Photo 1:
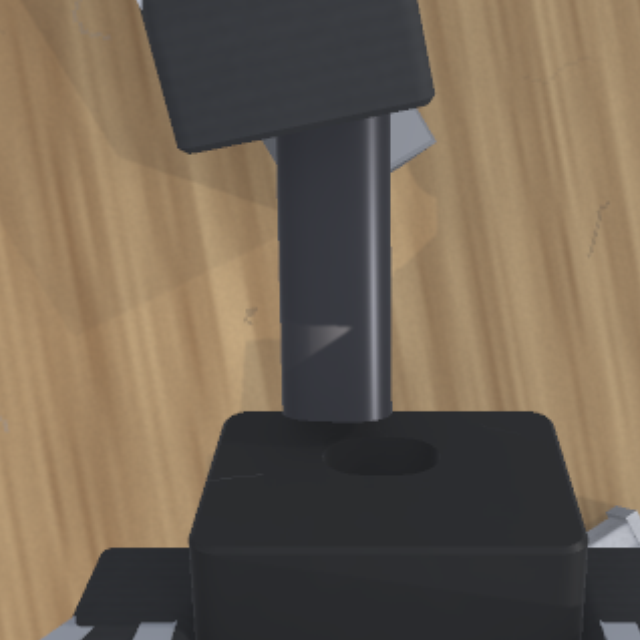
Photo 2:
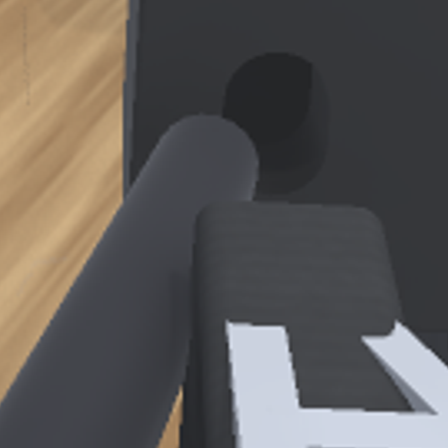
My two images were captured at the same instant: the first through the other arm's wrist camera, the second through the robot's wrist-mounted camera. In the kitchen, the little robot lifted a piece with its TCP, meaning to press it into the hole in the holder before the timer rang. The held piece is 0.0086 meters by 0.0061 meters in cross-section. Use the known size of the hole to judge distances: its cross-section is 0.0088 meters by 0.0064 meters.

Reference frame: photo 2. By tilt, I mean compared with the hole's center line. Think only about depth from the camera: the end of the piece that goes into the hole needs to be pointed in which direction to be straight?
Toward the camera
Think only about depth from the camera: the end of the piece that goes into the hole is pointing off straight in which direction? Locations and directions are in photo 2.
Away from the camera
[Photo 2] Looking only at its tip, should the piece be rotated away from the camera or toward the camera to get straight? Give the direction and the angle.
Toward the camera, 2°
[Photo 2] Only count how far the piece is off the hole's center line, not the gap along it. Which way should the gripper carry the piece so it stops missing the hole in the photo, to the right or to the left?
It should carry it to the right.
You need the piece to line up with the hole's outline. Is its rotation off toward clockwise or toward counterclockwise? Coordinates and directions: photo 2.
It's off toward clockwise.
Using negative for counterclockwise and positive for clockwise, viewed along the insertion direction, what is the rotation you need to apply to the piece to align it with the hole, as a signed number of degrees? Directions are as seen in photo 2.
-9°
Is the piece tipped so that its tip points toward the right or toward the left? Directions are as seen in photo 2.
Its tip points toward the right.
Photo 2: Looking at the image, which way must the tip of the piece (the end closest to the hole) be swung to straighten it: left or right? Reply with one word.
left
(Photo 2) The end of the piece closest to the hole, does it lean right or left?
It leans right.
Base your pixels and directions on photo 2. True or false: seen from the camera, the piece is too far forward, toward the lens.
False
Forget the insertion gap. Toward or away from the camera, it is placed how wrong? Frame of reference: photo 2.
Too far away from the camera
